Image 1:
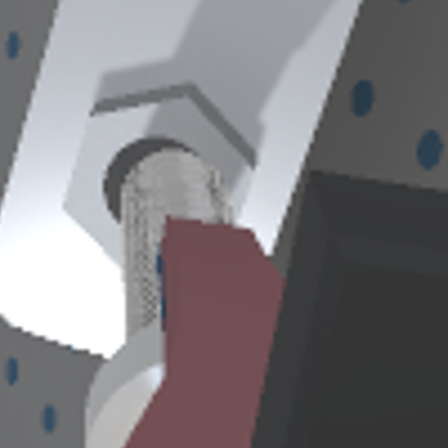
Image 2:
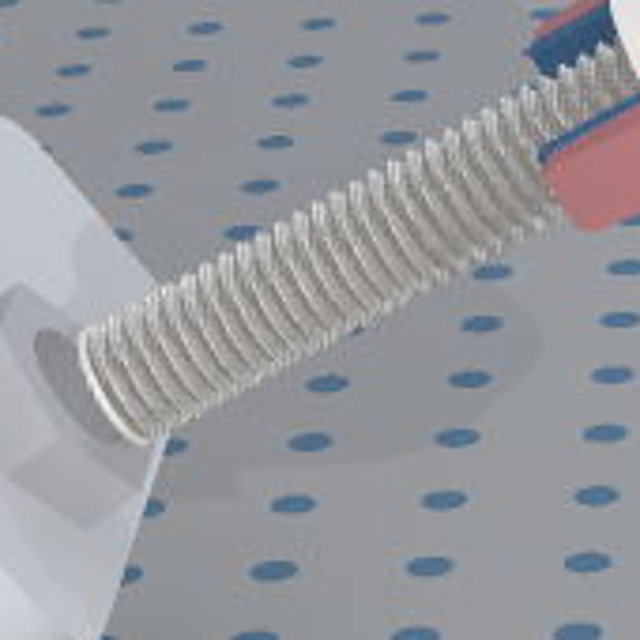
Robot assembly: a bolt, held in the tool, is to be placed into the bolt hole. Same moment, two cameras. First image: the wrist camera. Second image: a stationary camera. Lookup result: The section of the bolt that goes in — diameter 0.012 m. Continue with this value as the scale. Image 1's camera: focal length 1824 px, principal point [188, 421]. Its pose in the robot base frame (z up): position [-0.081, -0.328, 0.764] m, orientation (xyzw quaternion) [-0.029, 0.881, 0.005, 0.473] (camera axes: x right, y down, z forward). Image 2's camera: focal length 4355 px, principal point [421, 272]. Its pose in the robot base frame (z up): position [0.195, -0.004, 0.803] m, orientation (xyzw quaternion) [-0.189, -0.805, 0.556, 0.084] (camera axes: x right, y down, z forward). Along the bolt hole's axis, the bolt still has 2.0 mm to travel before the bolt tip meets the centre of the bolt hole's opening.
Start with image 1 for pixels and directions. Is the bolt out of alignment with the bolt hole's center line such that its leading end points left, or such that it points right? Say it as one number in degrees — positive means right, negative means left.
-7.1
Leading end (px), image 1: [173, 199]
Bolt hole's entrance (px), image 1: [157, 189]
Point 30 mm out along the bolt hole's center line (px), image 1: [127, 284]
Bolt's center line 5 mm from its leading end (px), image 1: [174, 214]
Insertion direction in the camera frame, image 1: [0.08, -0.42, 0.90]
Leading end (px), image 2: [110, 389]
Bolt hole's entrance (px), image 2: [79, 386]
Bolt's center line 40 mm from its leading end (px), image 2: [499, 176]
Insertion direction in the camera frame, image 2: [-0.78, 0.55, 0.29]
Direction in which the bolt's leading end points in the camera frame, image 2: [-0.85, 0.47, 0.23]
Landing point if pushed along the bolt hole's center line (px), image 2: [93, 401]
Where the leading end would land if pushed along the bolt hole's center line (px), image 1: [174, 193]
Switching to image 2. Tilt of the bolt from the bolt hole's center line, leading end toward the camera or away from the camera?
Toward
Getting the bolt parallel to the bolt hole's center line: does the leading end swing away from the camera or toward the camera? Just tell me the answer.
Away
